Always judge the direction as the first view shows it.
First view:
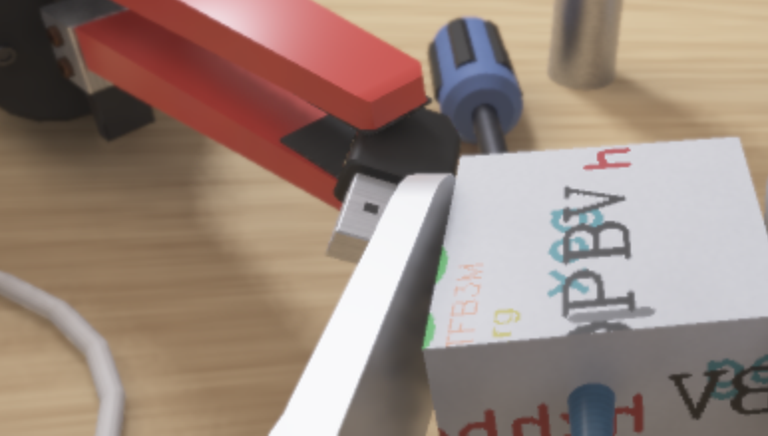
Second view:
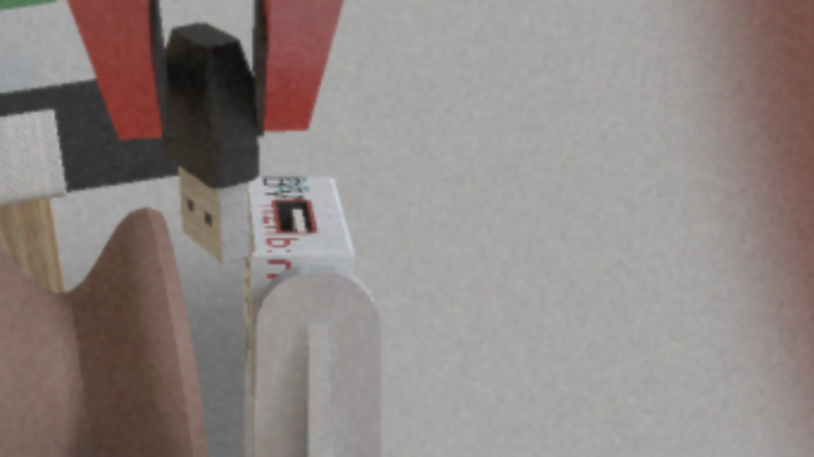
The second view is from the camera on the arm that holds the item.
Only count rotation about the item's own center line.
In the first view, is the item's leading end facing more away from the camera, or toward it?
Toward
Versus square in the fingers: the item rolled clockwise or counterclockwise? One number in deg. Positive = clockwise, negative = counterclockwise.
+28
